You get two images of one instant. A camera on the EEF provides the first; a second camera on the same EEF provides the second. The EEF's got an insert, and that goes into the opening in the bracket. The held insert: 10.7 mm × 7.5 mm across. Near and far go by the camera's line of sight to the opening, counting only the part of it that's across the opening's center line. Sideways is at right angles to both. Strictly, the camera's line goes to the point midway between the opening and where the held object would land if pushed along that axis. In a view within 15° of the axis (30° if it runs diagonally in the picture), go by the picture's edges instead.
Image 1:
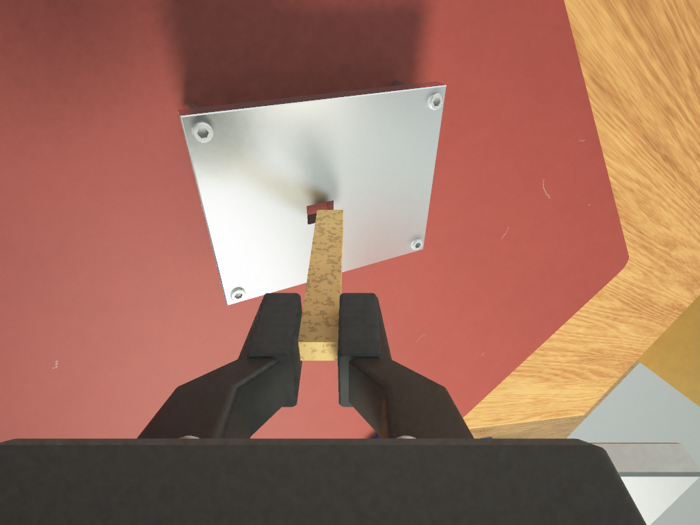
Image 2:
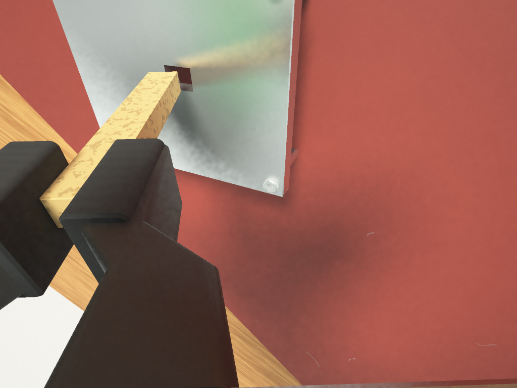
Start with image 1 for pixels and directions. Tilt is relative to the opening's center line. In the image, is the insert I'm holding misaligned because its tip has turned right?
Yes
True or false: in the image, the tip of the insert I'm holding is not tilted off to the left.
True
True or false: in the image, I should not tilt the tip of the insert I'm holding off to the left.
False
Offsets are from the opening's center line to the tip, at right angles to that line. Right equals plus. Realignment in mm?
-2 mm
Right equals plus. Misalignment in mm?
2 mm
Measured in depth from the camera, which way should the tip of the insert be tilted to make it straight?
Toward the camera
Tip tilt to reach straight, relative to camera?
16° toward the camera.
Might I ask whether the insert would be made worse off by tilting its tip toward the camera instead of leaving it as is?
No
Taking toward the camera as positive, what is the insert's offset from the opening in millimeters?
-1 mm
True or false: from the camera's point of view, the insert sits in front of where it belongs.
False
